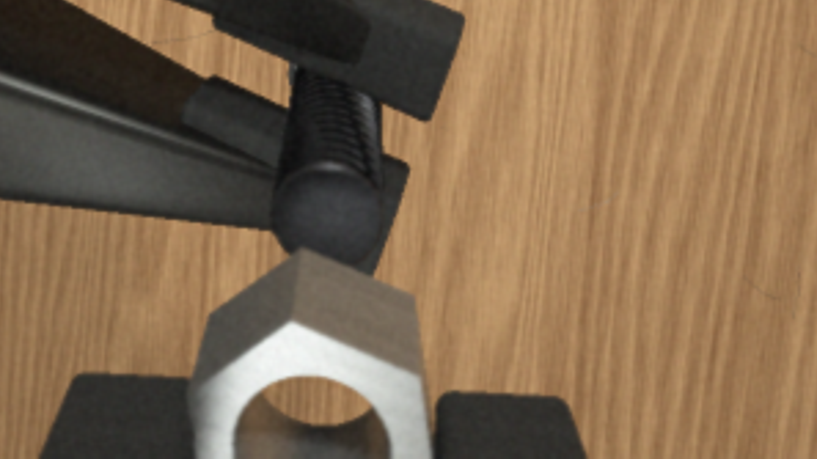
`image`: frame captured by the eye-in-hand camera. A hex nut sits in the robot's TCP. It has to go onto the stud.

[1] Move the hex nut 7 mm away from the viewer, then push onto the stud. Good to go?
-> No. That move goes the wrong way. Shift the hex nut 7 mm toward the viewer. Then guide it straight on.
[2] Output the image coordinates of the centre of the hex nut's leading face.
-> (320, 358)
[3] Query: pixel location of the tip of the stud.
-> (326, 219)
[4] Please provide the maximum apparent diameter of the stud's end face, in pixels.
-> 114 px
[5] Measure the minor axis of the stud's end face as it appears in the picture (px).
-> 106 px
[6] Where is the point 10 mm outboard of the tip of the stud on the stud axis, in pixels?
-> (320, 301)
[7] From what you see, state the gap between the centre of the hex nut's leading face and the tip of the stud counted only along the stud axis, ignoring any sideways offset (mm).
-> 7 mm
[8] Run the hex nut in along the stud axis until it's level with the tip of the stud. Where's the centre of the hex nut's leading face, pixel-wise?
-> (324, 295)
